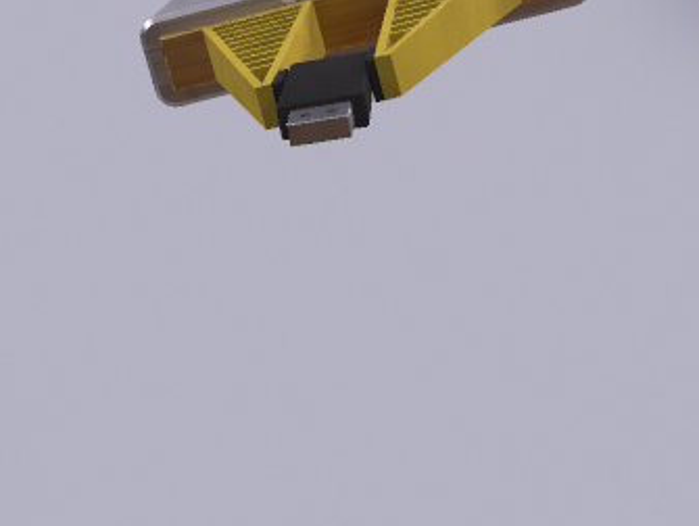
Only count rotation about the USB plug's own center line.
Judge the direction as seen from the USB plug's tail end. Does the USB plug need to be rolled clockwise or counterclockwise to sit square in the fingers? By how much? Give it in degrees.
clockwise, 5 deg
